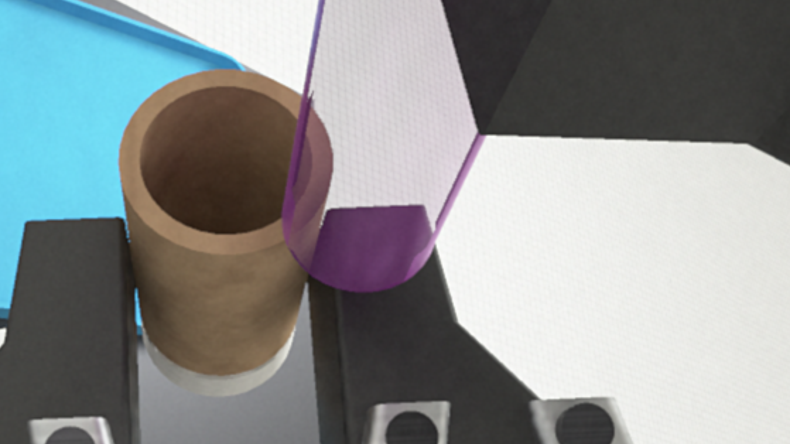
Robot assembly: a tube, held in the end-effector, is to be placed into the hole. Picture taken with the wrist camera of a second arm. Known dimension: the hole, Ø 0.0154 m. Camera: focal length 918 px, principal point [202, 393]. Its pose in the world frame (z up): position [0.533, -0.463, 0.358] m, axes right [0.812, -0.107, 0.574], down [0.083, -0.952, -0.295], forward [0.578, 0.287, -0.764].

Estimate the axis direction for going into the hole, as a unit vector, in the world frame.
[0.57, -0.04, -0.82]
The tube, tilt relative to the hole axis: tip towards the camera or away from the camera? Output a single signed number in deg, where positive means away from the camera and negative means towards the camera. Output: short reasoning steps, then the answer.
If it were straight, the tube would be seen about 31° from end-on
It's seen about 32° from end-on
Its tail end leans 32 - 31 = 1° away from the camera, so its tip points towards the camera
Final answer: -1
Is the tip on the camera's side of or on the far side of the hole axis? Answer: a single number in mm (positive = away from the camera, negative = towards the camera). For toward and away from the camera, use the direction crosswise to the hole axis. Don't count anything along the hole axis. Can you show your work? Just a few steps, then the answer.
Tip at [356, 229], hole at [225, 158]
Gap along the axis ≈ 1.3 mm
Pushed straight in, it lands at [354, 237]
Its miss has a component of 57.3 px towards the camera
Scale that way ≈ 9.97 px/mm
Offset = 57.3 / 9.97 = 5.7 mm
Final answer: -5.7
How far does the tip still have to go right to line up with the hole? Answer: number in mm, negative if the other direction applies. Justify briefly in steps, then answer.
Tip at [356, 229], hole at [225, 158]
Gap along the axis ≈ 1.3 mm
Pushed straight in, it lands at [354, 237]
Its miss has a component of 139.7 px right
Scale that way ≈ 11.46 px/mm
Offset = 139.7 / 11.46 = 12.2 mm
Final answer: -12.2
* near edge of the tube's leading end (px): [347, 289]
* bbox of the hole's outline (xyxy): [139, 86, 312, 234]
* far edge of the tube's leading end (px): [364, 172]
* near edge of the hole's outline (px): [210, 233]
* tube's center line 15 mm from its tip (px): [392, 116]
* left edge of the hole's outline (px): [141, 144]
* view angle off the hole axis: 34 degrees
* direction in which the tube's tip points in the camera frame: [-0.01, 0.36, 0.93]
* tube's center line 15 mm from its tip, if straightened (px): [391, 121]
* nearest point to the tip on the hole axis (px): [226, 149]
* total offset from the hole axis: 13.5 mm
